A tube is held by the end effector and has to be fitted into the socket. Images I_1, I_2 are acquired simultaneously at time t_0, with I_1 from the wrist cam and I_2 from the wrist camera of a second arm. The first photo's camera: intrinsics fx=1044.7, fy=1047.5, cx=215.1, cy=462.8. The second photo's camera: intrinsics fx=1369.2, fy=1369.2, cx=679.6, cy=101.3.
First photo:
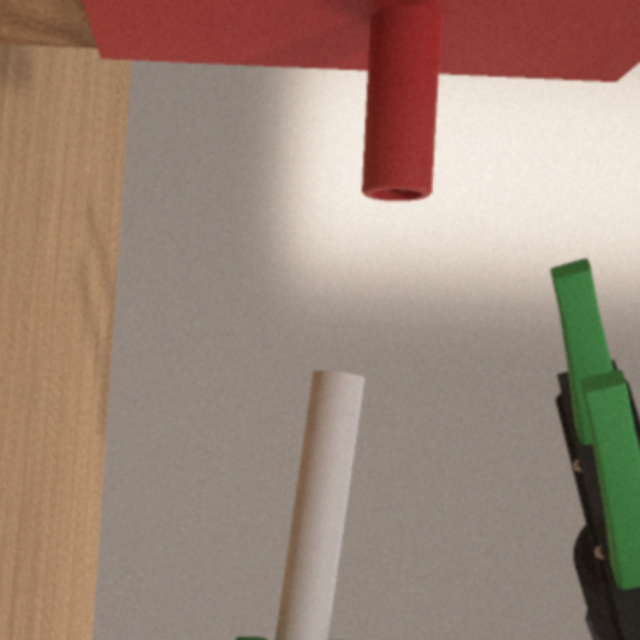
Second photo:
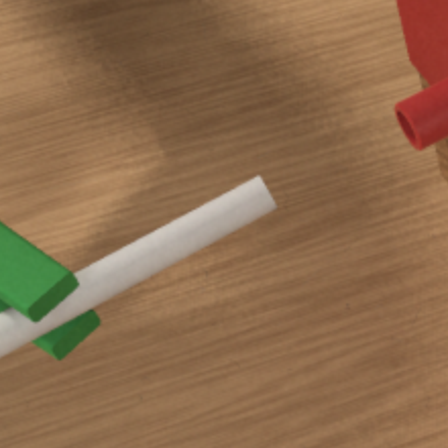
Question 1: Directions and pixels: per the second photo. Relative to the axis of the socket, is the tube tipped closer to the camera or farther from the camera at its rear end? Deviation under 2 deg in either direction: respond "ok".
Farther
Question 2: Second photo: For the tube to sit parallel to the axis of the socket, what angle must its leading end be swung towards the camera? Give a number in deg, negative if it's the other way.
-6
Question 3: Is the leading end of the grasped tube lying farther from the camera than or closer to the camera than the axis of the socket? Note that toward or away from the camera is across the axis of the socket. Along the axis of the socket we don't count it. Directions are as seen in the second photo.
Farther
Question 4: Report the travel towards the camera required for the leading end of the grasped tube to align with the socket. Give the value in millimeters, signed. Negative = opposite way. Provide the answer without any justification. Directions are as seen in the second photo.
12
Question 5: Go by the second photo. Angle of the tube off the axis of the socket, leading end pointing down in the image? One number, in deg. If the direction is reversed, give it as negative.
-1
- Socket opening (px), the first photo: [396, 194]
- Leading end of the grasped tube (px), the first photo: [338, 374]
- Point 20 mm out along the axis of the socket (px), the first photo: [389, 330]
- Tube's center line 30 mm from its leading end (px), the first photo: [308, 585]
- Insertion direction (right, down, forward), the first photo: [0.05, -1.00, -0.04]
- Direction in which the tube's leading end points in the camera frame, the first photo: [0.14, -0.99, 0.01]
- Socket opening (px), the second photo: [406, 127]
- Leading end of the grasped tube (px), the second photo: [268, 191]
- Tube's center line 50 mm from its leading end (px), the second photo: [21, 324]
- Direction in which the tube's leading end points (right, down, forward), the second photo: [0.83, -0.47, 0.29]
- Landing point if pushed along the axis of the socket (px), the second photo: [392, 128]
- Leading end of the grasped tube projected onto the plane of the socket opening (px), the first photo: [348, 178]
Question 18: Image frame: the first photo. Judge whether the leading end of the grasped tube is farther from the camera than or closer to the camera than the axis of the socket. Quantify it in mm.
Closer, 10 mm
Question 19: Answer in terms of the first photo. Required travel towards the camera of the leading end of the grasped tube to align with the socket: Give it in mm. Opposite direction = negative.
-10
